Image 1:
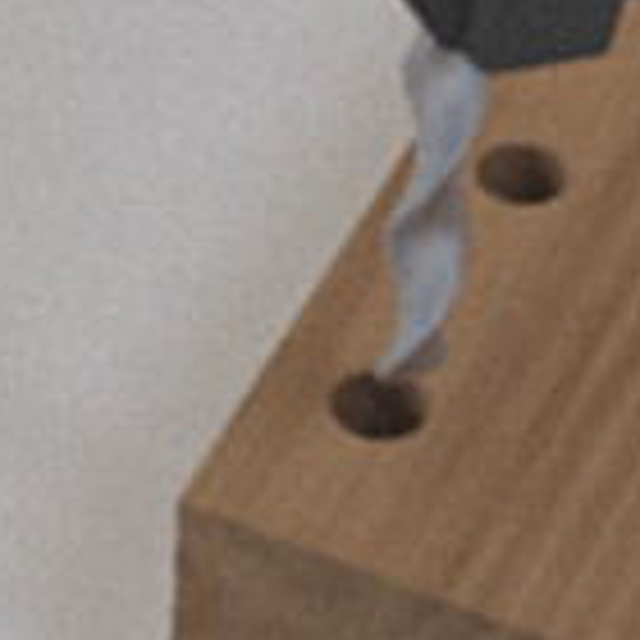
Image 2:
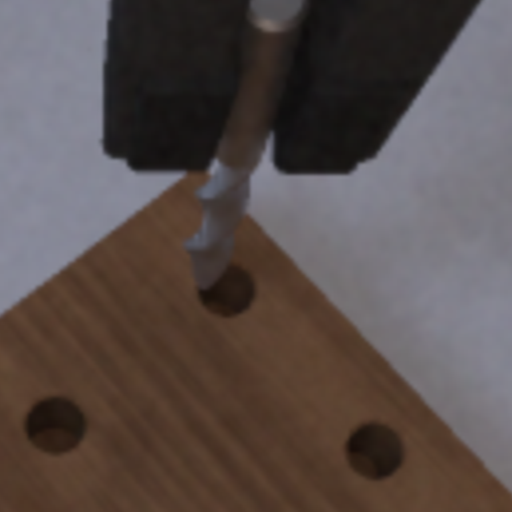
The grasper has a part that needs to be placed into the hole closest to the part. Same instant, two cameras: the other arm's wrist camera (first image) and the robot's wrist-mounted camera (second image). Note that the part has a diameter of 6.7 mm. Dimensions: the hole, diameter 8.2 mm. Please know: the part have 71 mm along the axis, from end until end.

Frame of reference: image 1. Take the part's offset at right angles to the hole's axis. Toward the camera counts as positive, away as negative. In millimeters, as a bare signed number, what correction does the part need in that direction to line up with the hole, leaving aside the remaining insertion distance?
-3.8
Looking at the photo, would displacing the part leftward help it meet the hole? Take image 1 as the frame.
Yes
